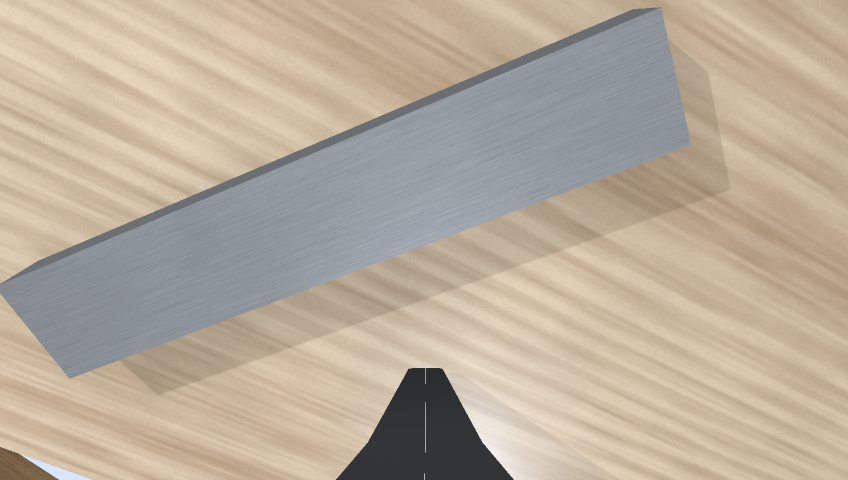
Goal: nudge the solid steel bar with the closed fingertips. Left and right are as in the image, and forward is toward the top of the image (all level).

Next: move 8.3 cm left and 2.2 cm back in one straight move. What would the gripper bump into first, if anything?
Nothing
